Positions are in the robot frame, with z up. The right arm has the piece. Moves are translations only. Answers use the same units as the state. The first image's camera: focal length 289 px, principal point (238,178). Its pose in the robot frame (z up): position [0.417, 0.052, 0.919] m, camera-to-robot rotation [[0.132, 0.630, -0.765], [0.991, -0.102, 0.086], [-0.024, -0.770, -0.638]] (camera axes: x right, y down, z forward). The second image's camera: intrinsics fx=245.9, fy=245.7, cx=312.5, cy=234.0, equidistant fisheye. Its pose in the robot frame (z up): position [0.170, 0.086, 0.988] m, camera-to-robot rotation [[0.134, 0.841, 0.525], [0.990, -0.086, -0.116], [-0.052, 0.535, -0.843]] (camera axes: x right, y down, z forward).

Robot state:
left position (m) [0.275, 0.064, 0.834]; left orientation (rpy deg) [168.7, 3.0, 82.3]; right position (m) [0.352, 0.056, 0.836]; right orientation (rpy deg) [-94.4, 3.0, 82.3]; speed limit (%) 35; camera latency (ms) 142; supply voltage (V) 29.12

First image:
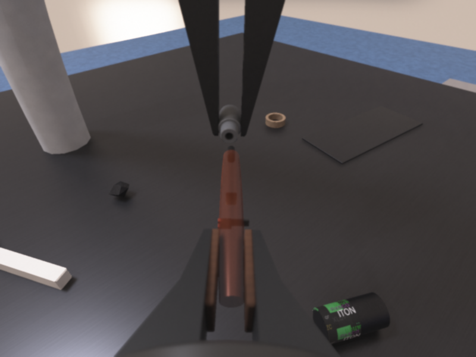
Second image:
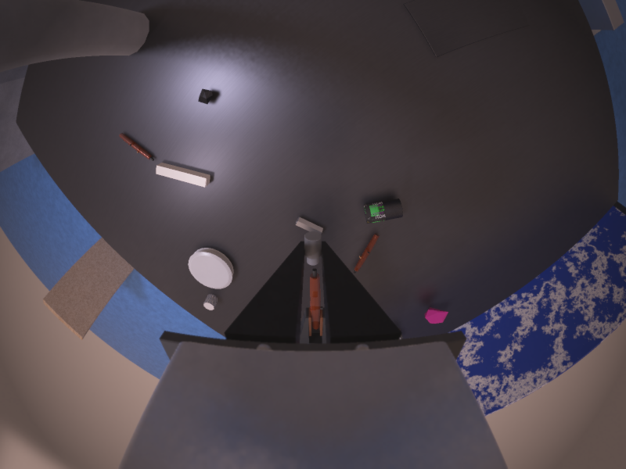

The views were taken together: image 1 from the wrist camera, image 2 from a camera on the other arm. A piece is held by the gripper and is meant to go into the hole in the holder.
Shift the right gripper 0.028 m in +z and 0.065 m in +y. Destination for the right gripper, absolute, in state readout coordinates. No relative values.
[0.352, 0.121, 0.864]

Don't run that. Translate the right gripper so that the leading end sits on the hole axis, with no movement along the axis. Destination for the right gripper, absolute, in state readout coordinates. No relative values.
[0.352, 0.055, 0.837]
